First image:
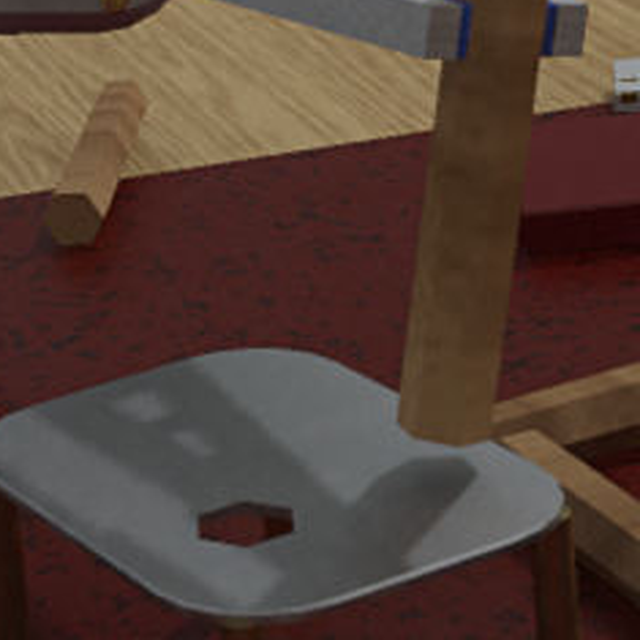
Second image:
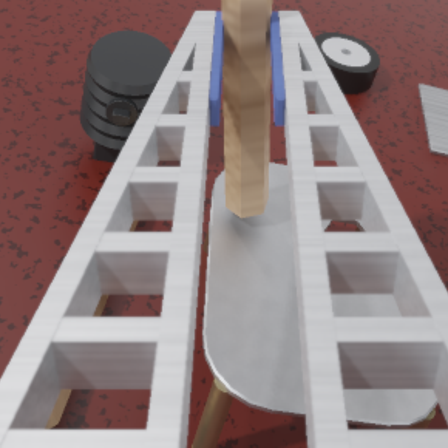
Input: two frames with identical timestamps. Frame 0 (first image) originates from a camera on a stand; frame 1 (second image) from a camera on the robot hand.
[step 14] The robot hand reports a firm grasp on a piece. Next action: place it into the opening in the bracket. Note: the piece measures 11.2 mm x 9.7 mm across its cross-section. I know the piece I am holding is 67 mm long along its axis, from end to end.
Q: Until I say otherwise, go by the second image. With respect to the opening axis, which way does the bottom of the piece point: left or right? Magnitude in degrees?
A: Right, 13 degrees
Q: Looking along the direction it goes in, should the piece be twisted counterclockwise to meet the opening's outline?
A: No.
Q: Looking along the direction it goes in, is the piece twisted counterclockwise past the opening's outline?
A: Yes.
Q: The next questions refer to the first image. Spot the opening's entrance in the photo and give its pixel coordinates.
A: [245, 523]
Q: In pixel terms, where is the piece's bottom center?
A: [442, 431]
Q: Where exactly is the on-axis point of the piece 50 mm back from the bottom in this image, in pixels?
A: [495, 24]
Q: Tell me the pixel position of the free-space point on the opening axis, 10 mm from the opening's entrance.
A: [237, 445]
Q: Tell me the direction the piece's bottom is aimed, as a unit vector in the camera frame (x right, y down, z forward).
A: [-0.08, 0.98, 0.19]
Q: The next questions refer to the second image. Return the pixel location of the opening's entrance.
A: [348, 235]
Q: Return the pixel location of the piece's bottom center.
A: [247, 202]
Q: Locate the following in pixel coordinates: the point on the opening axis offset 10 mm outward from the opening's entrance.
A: [359, 207]
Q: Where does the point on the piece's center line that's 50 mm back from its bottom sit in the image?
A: [247, 27]
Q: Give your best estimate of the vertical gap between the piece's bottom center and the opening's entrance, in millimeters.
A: 4.1 mm
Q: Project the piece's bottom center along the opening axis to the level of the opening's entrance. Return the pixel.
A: [243, 214]
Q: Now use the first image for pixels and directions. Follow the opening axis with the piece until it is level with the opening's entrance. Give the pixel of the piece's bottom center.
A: [445, 463]
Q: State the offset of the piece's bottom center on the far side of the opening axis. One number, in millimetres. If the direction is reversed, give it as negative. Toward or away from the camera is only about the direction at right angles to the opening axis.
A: 13.2
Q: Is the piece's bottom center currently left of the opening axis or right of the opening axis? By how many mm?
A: Right, 24.0 mm
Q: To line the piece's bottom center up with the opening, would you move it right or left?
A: Left
